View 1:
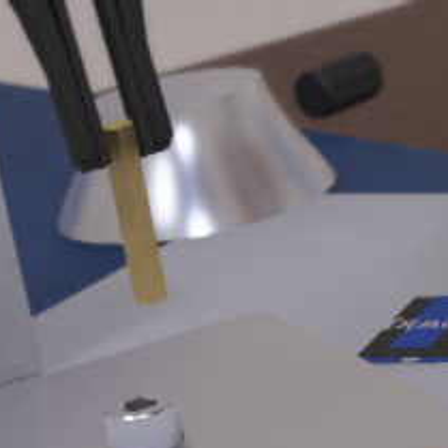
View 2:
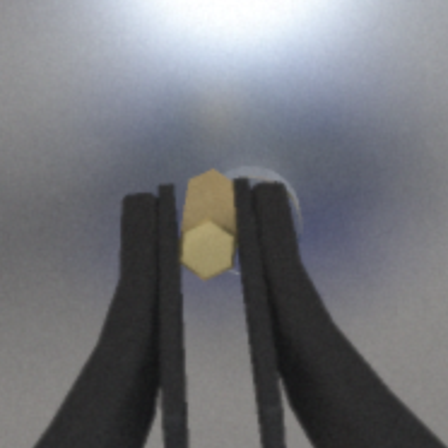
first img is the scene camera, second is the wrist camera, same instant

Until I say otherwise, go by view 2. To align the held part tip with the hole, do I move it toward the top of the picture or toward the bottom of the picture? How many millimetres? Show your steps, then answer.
Tip at (211,194), hole at (251,226)
Gap along the axis ≈ 22.3 mm
Pushed straight in, it lands at (213,165)
Its miss has a component of 60.6 px toward the top of the picture
Scale that way ≈ 6.94 px/mm
Offset = 60.6 / 6.94 = 8.7 mm
So: down, 8.7 mm
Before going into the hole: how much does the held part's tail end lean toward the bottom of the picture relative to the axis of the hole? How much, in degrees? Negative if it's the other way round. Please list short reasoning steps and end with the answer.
Tip at (211,194)
30 mm back along its center line: (207,243)
If it were straight, that would be at (206,247)
The difference has a component of 3.8 px toward the top of the picture
At about 9.29 px/mm, that's 3.8 / 9.29 = 0.4 mm
Its tail end leans asin(0.4 / 30) = 1° that way, so its tip points toward the bottom of the picture
So: -1
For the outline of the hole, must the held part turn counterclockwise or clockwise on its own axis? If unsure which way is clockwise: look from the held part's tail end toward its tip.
clockwise
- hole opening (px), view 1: (138,403)
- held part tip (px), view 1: (151,299)
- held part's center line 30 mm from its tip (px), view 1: (118,139)
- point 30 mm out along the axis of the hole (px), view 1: (107,254)
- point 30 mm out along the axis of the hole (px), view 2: (254,277)
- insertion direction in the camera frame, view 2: [0.01, -0.02, 1.00]
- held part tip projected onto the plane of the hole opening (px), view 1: (174,410)
